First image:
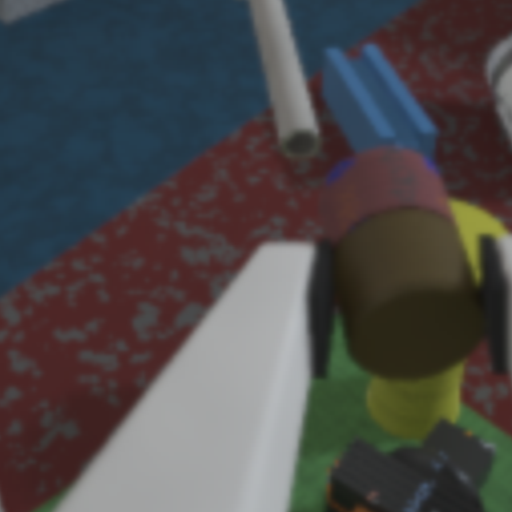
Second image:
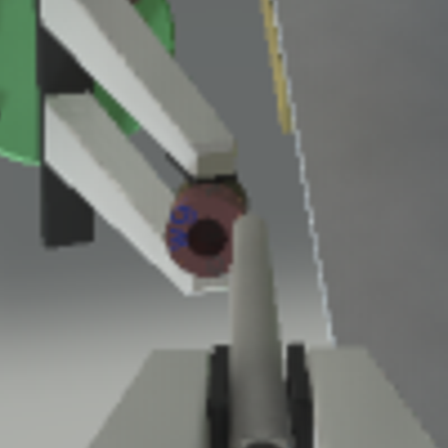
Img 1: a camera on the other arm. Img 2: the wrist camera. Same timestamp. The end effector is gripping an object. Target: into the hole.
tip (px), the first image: (301, 144)
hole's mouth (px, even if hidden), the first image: (380, 196)
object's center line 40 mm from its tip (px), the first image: (269, 18)
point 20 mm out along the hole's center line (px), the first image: (356, 108)
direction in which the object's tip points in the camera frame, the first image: [0.21, 0.56, -0.80]
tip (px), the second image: (249, 230)
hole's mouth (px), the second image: (207, 238)
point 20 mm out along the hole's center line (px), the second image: (202, 269)
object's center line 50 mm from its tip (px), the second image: (255, 325)
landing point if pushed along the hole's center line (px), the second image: (250, 197)
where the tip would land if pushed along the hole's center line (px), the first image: (320, 249)
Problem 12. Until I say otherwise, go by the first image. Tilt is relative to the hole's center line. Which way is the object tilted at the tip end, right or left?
Right
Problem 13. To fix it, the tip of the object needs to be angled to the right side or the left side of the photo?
It needs to be angled to the left side.
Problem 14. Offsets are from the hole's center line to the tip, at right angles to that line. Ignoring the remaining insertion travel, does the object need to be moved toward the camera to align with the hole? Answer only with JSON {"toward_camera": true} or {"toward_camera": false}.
{"toward_camera": true}
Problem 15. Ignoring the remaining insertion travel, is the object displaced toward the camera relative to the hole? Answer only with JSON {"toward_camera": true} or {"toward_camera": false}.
{"toward_camera": false}
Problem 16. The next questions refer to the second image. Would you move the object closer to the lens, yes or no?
No
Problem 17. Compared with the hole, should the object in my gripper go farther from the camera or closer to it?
It should go farther from the camera.
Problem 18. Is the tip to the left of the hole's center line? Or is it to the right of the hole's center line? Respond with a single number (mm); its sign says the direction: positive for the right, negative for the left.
7.8
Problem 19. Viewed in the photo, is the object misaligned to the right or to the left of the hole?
Right
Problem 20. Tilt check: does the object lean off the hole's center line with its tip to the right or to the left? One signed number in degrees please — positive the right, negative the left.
-1
